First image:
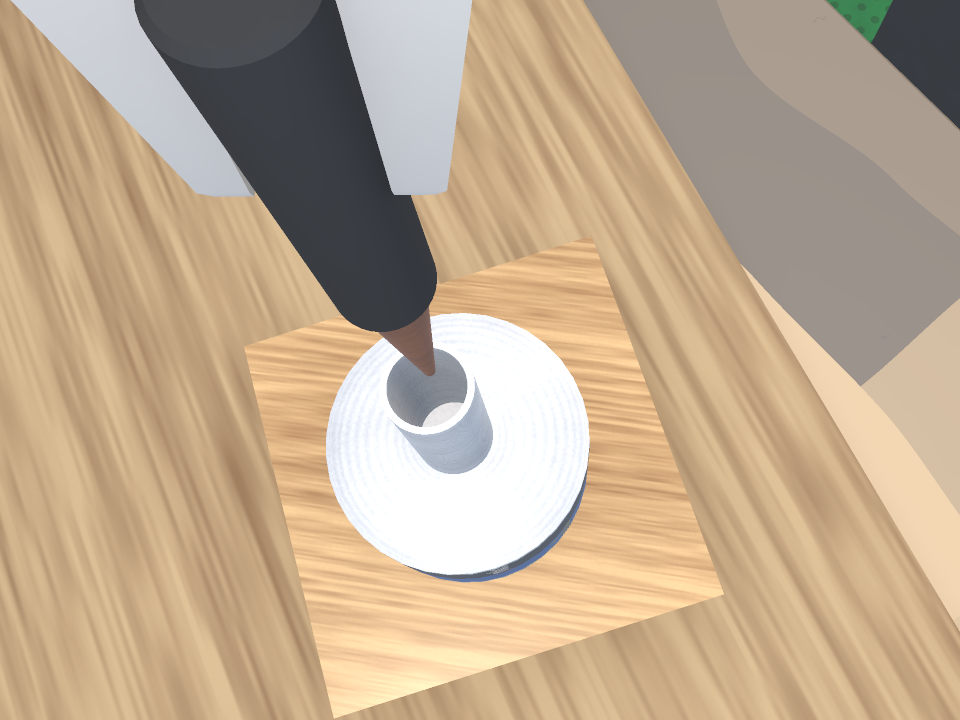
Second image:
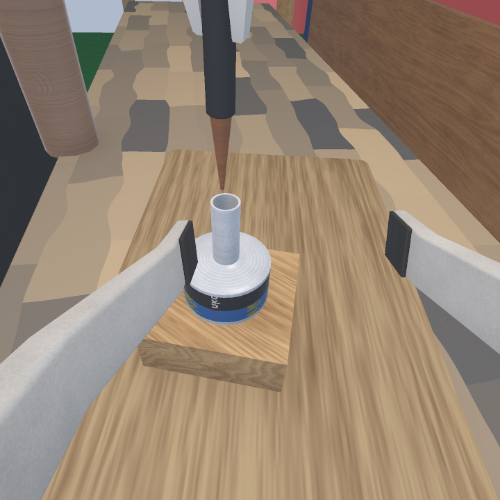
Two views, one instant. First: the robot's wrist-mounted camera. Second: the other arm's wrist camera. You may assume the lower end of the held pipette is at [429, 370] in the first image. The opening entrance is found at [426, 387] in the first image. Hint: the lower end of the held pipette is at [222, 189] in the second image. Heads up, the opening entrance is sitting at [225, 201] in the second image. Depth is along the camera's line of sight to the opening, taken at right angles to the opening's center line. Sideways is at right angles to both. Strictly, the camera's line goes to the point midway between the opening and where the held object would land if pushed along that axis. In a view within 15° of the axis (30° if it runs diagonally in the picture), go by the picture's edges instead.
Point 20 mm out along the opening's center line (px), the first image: [411, 359]
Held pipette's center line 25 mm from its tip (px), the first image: [409, 330]
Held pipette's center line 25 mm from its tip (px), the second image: [221, 152]
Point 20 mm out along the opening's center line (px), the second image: [225, 175]
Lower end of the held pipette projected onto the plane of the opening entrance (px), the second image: [222, 201]
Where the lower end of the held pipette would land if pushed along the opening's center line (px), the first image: [436, 382]
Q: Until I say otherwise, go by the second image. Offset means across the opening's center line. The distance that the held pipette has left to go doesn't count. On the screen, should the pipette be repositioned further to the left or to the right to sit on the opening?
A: It should be repositioned further to the right.
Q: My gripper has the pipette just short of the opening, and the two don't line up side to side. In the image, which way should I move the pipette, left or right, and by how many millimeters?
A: Right, 2.1 mm
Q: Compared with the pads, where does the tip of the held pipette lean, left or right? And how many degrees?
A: 0 deg
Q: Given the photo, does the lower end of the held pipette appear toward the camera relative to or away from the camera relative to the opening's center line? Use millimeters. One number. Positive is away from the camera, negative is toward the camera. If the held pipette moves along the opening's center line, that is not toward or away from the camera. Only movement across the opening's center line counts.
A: 0.3
